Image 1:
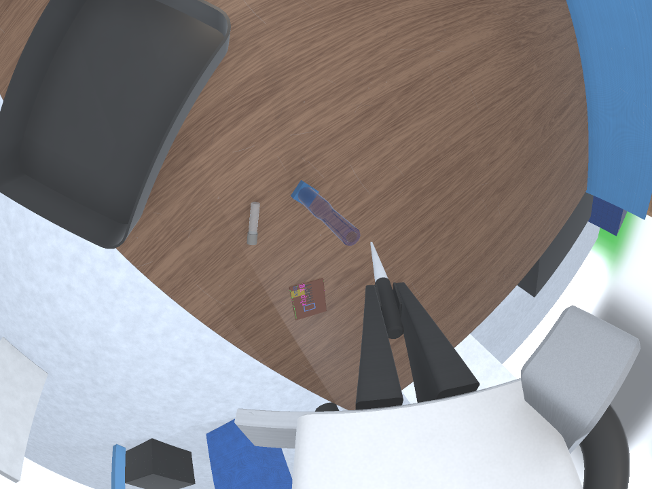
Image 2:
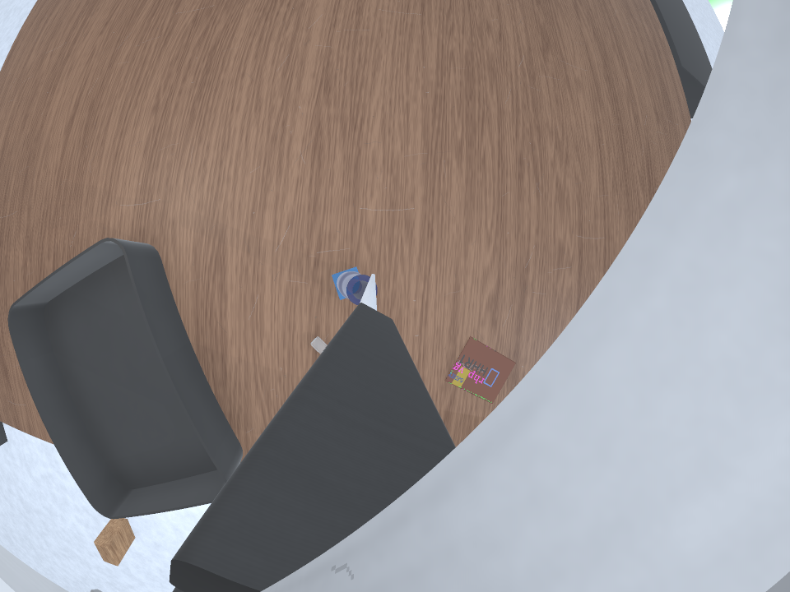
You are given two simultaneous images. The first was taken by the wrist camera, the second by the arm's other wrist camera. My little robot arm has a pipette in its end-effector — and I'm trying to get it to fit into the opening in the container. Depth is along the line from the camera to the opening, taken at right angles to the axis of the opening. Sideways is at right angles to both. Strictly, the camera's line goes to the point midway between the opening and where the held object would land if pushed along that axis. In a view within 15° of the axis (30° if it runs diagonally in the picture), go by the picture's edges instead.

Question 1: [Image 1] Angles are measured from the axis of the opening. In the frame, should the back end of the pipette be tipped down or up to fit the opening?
up

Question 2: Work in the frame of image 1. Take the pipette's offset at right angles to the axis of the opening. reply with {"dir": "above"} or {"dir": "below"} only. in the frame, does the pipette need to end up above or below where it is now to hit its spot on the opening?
{"dir": "below"}

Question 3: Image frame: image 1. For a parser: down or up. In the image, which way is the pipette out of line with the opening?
up

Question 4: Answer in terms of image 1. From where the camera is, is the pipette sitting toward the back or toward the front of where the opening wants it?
back

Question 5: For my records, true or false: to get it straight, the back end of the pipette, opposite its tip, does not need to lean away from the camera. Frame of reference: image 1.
False

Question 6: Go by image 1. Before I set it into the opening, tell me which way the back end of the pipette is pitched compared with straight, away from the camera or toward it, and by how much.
Toward the camera by 14°
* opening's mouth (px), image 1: [351, 237]
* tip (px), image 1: [371, 242]
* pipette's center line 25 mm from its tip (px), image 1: [377, 263]
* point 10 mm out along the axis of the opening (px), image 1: [358, 243]
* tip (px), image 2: [373, 275]
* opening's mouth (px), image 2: [362, 290]
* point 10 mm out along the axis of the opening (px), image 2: [364, 291]
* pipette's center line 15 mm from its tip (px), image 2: [370, 289]
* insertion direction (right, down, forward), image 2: [-0.19, -0.05, 0.98]
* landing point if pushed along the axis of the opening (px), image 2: [368, 275]
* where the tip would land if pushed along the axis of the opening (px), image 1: [360, 233]

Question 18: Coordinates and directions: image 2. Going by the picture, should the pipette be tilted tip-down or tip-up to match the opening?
tip-down

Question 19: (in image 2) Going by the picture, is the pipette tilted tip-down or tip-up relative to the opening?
tip-up

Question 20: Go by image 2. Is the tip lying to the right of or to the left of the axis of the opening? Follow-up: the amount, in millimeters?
3.0 mm right

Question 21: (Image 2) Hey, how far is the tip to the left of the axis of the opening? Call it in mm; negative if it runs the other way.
-3.0
